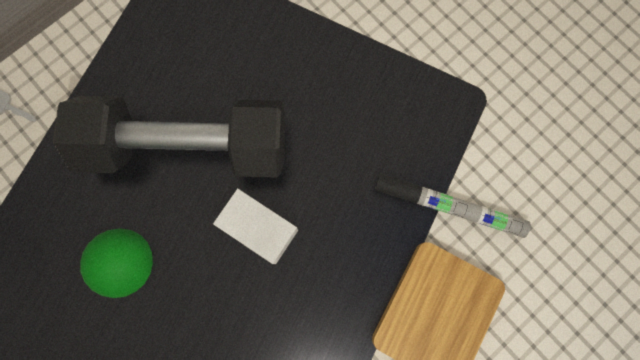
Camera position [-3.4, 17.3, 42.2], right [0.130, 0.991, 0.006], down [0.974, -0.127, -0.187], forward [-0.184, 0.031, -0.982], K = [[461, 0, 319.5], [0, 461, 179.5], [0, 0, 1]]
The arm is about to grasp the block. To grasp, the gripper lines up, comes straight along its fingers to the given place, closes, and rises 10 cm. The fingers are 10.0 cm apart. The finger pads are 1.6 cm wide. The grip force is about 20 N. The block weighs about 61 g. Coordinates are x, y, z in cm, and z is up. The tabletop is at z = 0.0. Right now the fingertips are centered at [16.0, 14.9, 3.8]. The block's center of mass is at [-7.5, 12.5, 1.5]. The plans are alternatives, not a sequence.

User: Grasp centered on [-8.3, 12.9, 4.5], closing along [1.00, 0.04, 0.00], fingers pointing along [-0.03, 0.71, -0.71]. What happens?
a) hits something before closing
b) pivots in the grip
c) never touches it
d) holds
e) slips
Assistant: a

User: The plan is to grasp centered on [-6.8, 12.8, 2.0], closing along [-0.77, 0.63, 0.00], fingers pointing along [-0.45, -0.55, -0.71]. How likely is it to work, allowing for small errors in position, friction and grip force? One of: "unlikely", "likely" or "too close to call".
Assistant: likely

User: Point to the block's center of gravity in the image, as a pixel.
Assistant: [257, 227]

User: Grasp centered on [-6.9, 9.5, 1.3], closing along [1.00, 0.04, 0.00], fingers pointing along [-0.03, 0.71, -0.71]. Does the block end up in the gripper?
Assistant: No

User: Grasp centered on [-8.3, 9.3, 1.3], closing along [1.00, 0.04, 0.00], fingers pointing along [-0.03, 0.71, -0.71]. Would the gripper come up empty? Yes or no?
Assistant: Yes

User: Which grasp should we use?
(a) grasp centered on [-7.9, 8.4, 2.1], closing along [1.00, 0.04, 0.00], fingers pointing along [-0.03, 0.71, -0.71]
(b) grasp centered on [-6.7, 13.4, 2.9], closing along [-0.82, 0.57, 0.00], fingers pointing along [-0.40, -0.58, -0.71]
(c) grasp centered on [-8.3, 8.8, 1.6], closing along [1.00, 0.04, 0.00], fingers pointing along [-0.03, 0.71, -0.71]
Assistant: (b)

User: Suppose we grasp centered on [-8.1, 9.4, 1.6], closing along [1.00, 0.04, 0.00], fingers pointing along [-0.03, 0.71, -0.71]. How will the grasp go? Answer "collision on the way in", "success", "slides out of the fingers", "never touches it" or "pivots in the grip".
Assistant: slides out of the fingers
